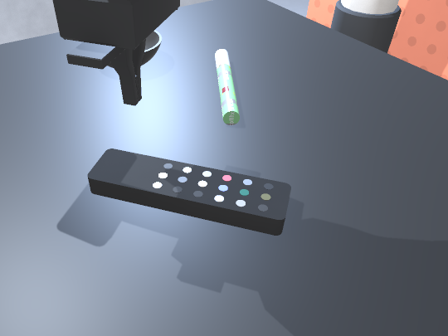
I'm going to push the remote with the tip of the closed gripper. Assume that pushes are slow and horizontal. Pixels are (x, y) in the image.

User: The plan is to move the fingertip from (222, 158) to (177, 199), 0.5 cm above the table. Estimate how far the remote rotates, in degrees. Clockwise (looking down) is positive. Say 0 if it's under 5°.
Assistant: 0
